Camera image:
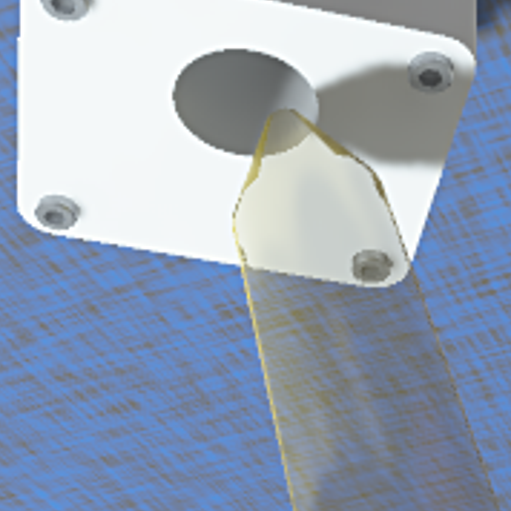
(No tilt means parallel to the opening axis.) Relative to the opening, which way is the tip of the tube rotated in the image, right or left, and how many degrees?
Left, 18 degrees
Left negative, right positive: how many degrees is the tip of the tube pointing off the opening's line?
-18°
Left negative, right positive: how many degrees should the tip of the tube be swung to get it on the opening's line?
18°
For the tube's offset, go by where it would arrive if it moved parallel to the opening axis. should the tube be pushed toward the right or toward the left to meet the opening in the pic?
toward the left
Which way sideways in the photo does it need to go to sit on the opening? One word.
left
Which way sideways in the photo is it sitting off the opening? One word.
right
